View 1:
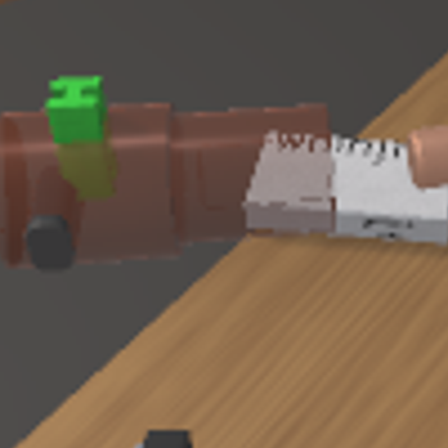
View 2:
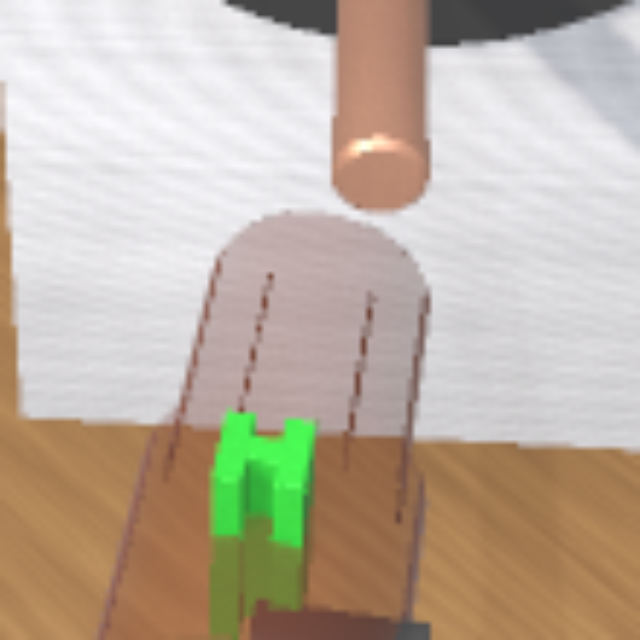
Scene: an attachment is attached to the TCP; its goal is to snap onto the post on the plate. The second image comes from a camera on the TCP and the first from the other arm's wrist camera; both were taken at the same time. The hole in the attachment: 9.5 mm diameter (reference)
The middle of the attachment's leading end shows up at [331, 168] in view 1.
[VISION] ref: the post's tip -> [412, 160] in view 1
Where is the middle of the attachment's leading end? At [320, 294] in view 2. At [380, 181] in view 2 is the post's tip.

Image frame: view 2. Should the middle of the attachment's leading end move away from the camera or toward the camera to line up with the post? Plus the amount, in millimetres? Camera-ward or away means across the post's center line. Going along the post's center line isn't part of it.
3.5 mm toward
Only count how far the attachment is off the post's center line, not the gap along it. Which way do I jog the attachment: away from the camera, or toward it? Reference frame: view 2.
toward
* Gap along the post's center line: 11.4 mm
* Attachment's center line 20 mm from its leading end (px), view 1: [197, 177]
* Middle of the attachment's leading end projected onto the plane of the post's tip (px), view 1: [404, 157]
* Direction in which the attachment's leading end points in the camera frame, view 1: [0.99, -0.06, 0.10]
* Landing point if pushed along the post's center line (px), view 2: [323, 208]
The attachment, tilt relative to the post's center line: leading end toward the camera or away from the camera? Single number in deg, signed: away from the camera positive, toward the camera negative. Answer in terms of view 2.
0
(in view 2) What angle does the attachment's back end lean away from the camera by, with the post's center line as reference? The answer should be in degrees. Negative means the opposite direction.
0
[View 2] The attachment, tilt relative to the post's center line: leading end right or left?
Right
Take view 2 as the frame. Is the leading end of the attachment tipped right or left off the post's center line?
Right
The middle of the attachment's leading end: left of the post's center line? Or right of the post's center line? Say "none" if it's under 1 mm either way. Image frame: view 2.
Left
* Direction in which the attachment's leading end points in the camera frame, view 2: [0.17, -0.58, 0.80]
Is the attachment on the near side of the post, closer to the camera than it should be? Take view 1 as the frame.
No
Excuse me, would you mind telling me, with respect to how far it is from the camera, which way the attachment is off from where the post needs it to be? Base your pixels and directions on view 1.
Too far from the camera
